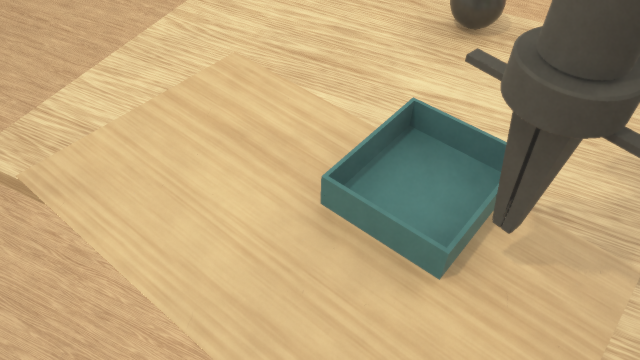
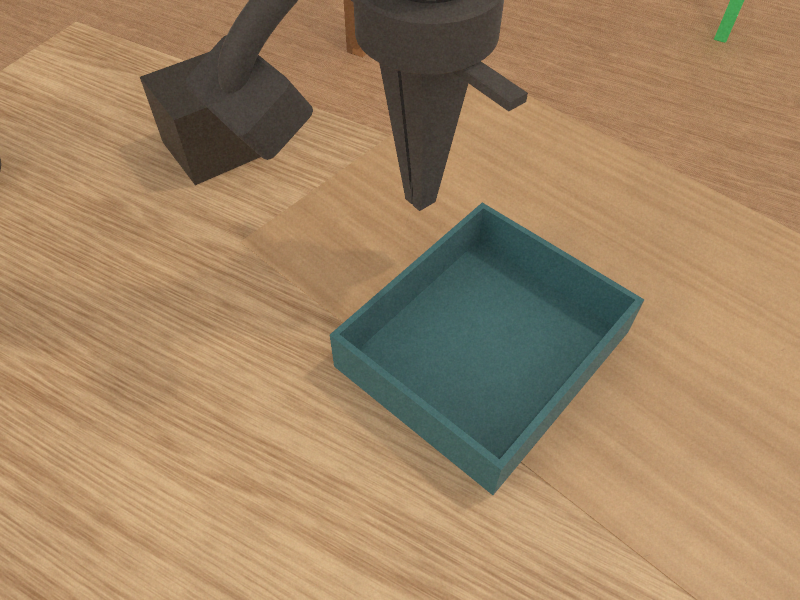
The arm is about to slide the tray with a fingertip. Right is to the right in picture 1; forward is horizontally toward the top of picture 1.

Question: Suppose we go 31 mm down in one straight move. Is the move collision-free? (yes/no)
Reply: yes
